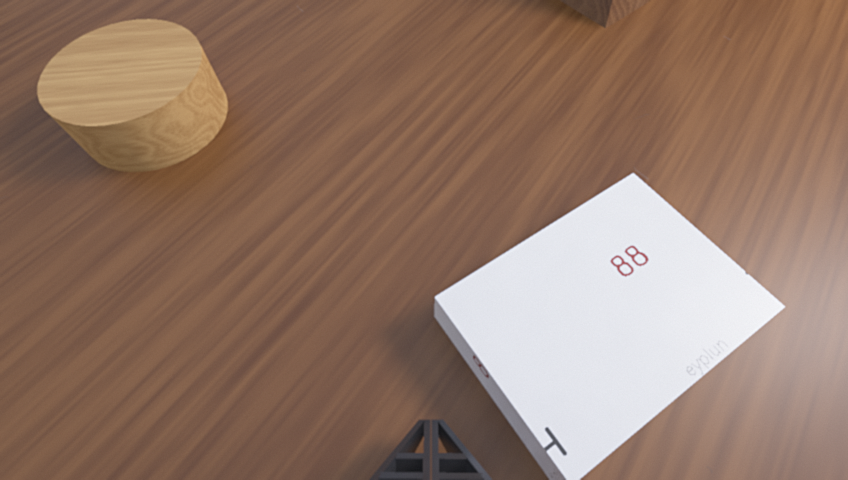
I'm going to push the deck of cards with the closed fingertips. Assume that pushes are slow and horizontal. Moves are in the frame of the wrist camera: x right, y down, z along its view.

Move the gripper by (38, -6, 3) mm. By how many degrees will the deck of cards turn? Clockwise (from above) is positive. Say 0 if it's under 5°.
-13

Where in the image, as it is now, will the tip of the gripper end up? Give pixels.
(564, 399)

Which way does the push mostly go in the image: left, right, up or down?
right

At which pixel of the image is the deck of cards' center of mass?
(598, 311)
